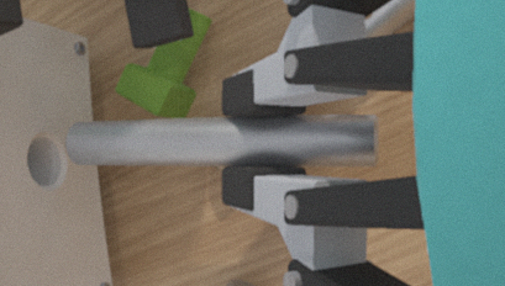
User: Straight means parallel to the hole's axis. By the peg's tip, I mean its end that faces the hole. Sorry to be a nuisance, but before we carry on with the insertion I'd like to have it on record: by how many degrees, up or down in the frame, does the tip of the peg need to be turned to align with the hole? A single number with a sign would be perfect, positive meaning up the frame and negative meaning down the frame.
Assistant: -7.3°
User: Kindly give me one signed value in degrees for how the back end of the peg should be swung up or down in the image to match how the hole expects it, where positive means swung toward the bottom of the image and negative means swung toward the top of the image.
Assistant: -7.3°
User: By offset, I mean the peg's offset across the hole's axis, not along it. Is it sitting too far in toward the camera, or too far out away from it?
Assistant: Too far out away from it
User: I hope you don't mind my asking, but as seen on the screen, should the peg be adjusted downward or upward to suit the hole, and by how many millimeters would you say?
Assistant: Downward, 4 mm
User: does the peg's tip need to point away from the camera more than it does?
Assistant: yes
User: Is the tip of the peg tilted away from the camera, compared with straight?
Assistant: No
